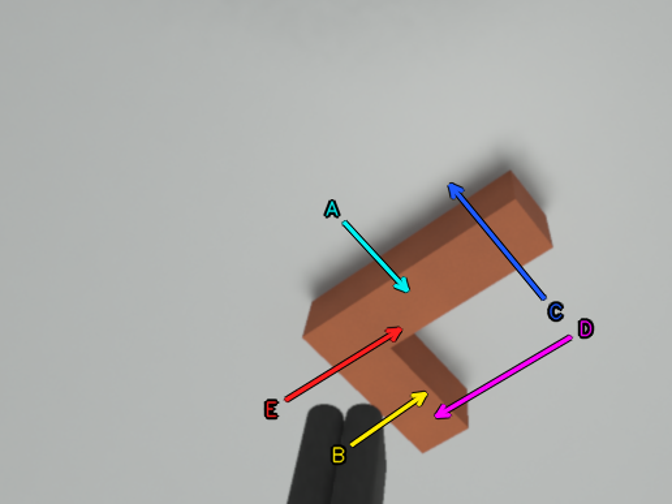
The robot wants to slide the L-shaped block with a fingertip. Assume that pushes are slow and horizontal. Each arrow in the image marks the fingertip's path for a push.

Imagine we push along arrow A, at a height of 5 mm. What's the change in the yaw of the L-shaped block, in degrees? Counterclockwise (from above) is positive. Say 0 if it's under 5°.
0
